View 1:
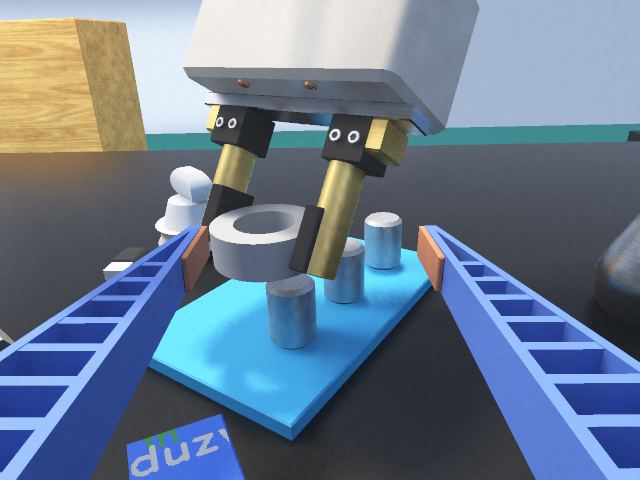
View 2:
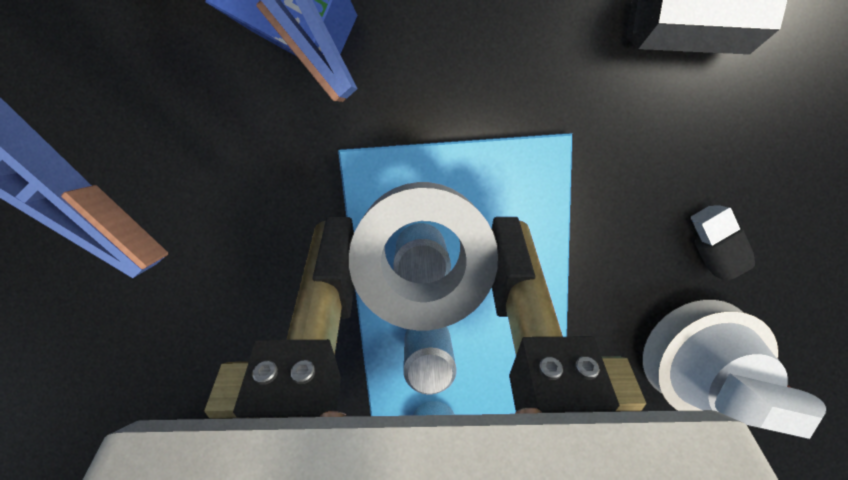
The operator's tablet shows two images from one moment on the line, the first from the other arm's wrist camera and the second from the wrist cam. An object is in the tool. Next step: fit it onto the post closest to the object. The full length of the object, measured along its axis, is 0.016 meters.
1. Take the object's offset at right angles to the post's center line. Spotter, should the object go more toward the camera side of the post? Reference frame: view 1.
No
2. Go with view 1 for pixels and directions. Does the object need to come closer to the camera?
No.
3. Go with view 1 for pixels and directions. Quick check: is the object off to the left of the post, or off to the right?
It's off to the left.
